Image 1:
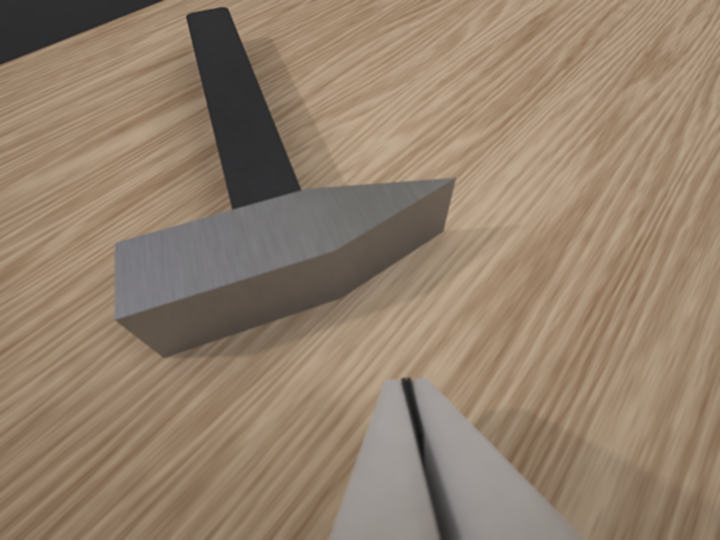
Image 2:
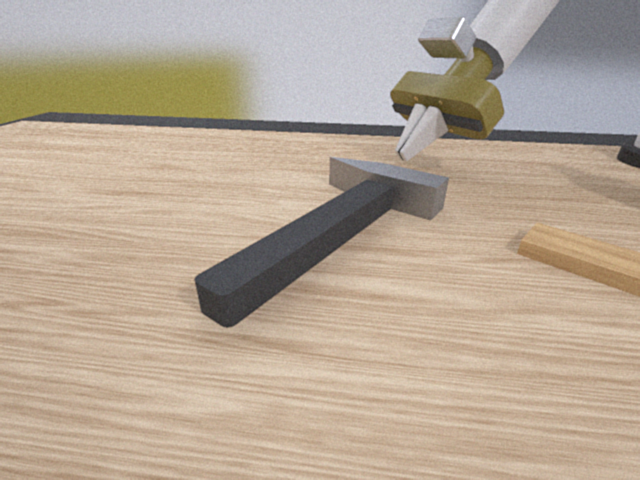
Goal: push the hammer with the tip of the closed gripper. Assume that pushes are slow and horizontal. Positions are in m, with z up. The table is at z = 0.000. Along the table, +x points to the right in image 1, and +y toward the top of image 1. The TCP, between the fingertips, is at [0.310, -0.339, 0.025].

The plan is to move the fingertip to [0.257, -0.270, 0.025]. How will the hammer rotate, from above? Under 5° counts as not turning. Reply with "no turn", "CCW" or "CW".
no turn
